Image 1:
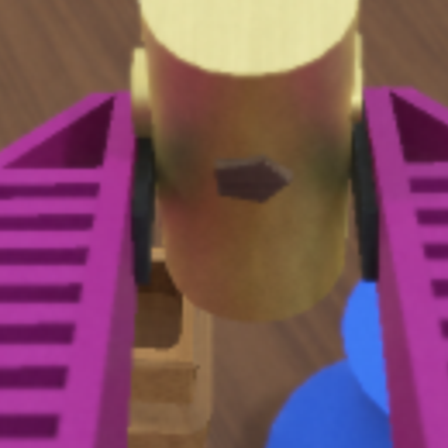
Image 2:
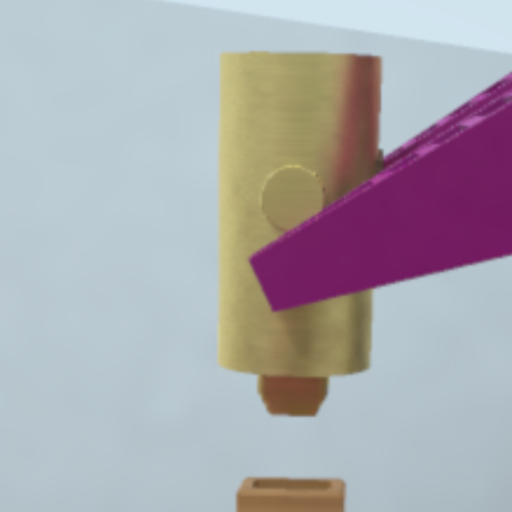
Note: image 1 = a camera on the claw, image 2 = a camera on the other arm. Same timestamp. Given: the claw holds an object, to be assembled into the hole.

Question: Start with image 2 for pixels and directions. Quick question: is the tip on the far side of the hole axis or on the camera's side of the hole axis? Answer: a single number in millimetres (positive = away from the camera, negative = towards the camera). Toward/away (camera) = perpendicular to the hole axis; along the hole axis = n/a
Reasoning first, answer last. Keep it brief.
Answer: Image 2: tip at (293, 412), hole at (292, 484)
Image 1: tip at (255, 262), hole at (148, 303)
Let g be the gap along the axis, d the offset away from image 2's camera, and s the offset to the right in image 2
s ≈ 0.0 mm
In image 2 it looks 7.2 mm out along the axis: 0.98 g + 0.19 d = 7.2
In image 1 it looks 7.6 mm across the axis (right is positive): 1.0 d + 0.09 s = 7.6
Solving: g = 5.9 mm, d = 7.6 mm
Answer: 7.6

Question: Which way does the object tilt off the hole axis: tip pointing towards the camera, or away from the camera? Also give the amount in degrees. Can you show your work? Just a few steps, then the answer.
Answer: If it were straight, the object would be seen about 83° from end-on
It's seen about 77° from end-on
Its tail end leans 83 - 77 = 6° towards the camera, so its tip points away from the camera
Answer: Away, 6°

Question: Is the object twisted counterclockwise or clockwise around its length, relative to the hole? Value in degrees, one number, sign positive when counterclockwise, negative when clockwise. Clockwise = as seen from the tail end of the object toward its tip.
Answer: -1
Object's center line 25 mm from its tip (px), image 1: (250, 61)
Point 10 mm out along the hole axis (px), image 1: (154, 232)
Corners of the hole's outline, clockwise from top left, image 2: (255, 478), (332, 480), (331, 490), (250, 488)
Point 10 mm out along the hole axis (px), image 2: (293, 379)
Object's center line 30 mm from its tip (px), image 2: (299, 101)
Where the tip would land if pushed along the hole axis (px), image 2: (292, 470)
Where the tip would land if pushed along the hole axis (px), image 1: (248, 303)
